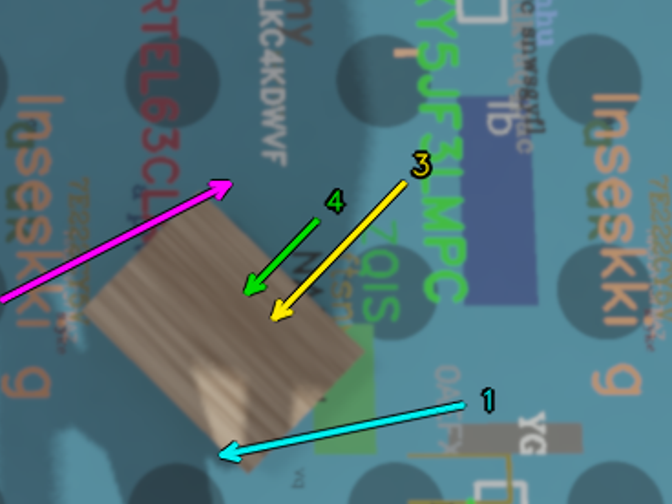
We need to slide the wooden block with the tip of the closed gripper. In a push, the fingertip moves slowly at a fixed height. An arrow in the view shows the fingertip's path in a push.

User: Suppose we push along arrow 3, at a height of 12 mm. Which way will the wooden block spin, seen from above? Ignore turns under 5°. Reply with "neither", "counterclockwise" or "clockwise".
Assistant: clockwise
